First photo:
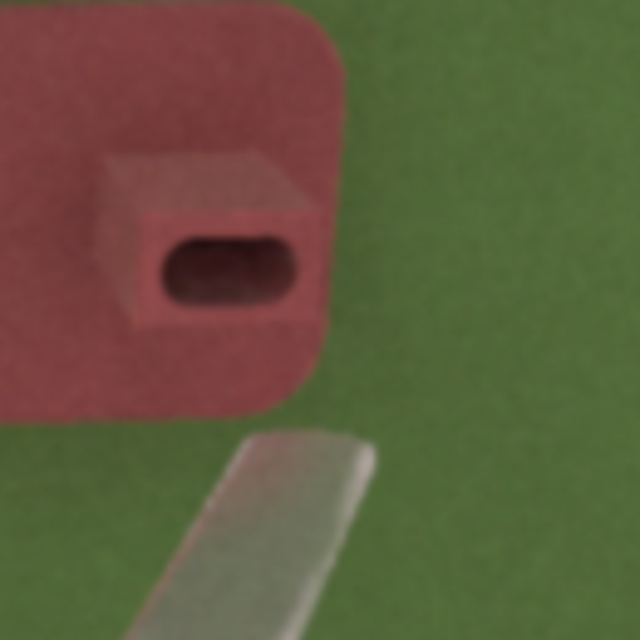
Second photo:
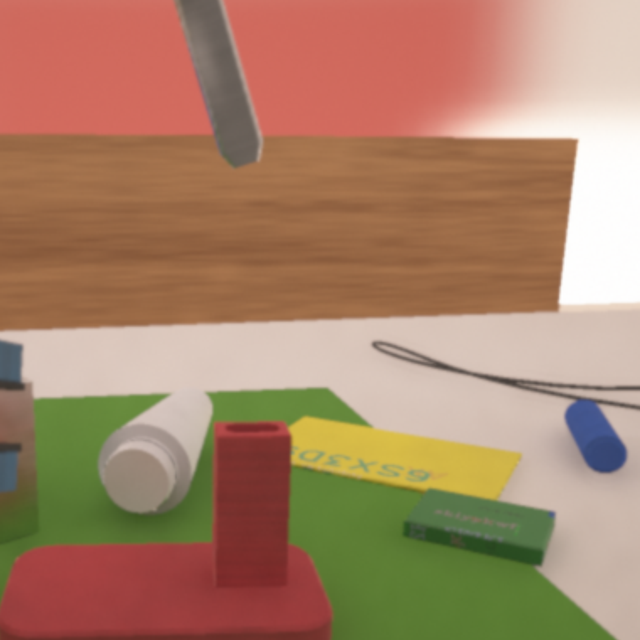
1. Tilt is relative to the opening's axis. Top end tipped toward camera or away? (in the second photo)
toward
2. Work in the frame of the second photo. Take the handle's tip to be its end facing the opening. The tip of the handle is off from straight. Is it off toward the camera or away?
away
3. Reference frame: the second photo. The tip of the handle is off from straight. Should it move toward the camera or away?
toward
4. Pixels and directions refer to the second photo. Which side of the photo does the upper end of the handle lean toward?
The left.
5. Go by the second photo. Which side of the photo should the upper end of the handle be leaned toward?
The right.
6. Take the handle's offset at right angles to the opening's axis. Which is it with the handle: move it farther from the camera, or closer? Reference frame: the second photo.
Move it farther from the camera, 1.5 mm.
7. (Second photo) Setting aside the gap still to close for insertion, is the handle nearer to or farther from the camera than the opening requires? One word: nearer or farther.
nearer
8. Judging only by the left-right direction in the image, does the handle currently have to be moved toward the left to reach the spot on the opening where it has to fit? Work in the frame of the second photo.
No
